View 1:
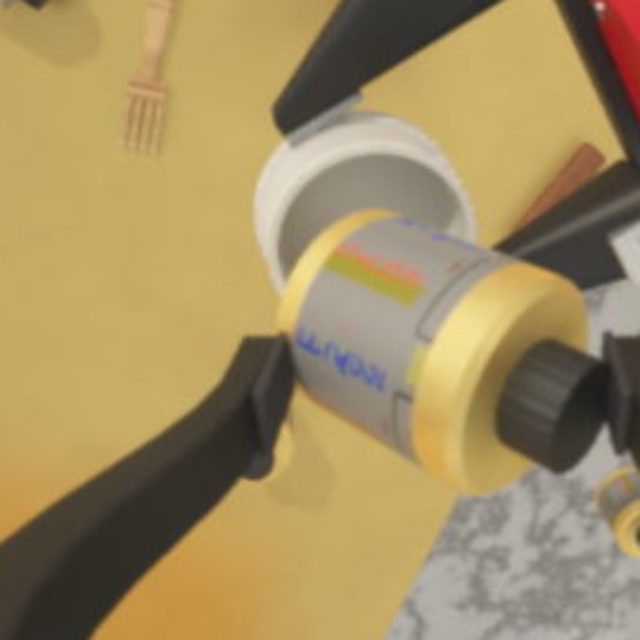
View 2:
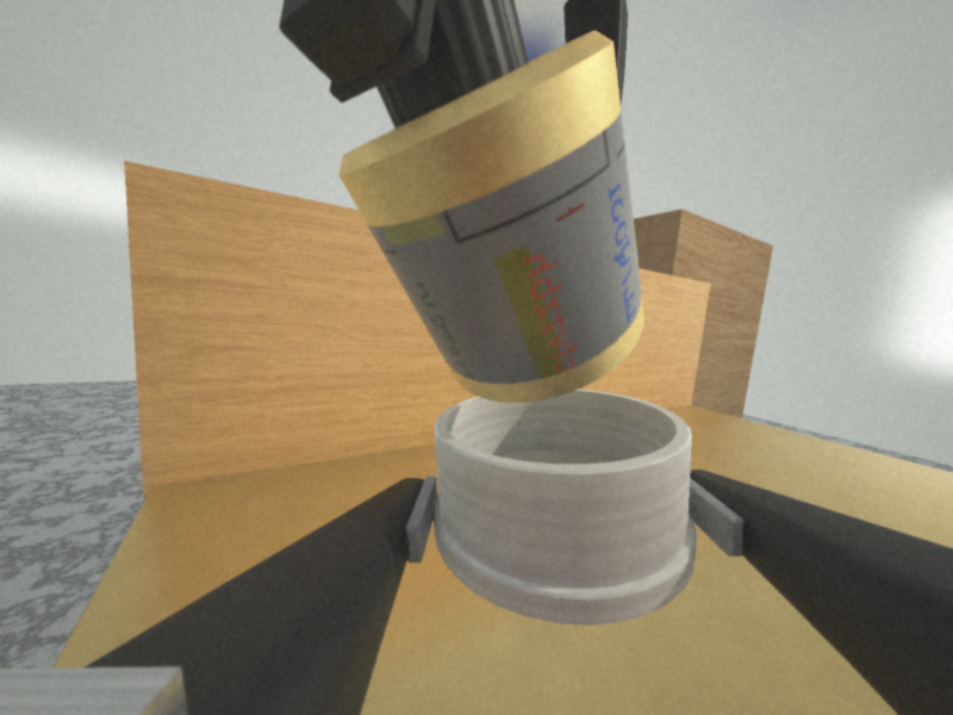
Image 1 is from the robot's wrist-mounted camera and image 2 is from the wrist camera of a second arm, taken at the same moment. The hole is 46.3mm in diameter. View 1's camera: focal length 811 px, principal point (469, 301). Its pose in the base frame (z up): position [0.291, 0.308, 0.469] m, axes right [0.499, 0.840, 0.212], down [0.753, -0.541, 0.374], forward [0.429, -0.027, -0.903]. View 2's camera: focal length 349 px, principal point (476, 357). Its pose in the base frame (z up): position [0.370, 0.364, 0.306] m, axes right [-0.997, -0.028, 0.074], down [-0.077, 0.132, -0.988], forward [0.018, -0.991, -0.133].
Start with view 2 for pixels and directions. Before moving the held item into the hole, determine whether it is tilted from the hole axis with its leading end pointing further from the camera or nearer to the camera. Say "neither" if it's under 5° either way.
Further

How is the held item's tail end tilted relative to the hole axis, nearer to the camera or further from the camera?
Nearer

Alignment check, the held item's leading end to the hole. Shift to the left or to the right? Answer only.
Right

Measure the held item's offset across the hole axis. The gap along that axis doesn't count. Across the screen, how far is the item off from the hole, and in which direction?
2.5 mm to the left

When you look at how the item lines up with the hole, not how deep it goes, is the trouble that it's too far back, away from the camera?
Yes

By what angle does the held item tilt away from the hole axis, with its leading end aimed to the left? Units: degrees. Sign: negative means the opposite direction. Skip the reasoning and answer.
-14
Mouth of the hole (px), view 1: (376, 246)
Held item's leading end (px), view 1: (350, 304)
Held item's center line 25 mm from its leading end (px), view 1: (434, 345)
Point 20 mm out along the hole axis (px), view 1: (393, 282)
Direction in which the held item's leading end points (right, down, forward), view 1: [-0.77, -0.34, 0.54]
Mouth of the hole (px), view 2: (553, 415)
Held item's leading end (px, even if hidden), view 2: (540, 336)
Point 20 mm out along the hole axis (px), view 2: (551, 322)
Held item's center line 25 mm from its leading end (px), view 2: (507, 239)
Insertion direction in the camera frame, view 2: [0.05, 0.99, 0.15]
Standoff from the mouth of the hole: 16.2 mm
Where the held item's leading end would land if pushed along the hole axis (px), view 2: (541, 401)
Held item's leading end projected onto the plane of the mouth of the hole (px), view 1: (339, 274)
